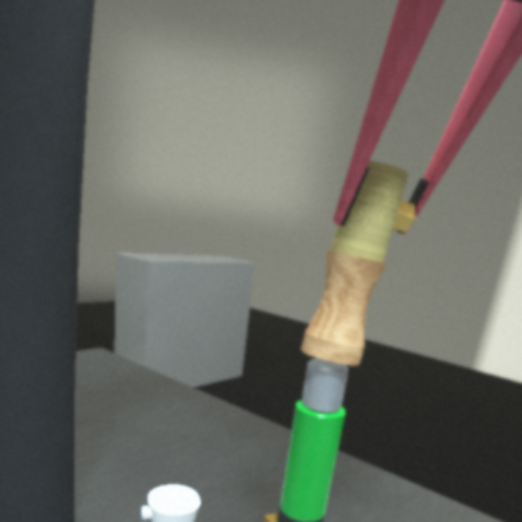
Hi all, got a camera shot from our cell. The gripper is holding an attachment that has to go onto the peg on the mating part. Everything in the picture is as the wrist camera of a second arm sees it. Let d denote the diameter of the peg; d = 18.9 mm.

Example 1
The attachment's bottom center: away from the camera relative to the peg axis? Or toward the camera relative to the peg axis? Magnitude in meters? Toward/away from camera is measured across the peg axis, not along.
Hard to tell from this view: somewhere between 0.005 m toward and 0.007 m away. A closer look or another angle would help.
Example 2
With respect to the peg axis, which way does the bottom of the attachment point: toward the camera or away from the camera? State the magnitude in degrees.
toward, 5°
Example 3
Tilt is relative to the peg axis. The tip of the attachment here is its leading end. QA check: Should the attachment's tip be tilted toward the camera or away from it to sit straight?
The tip should be tilted 5° away from the camera.
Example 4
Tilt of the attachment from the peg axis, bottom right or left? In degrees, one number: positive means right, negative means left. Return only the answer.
-5
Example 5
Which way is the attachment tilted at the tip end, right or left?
Left
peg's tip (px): [328, 363]
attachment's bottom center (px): [330, 356]
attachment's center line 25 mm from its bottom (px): [344, 302]
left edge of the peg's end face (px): [311, 360]
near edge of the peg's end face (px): [327, 367]
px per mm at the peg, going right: 2.2
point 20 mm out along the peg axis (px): [336, 320]
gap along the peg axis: 0.003 m
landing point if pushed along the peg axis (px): [328, 363]
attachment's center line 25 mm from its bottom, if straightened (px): [339, 302]
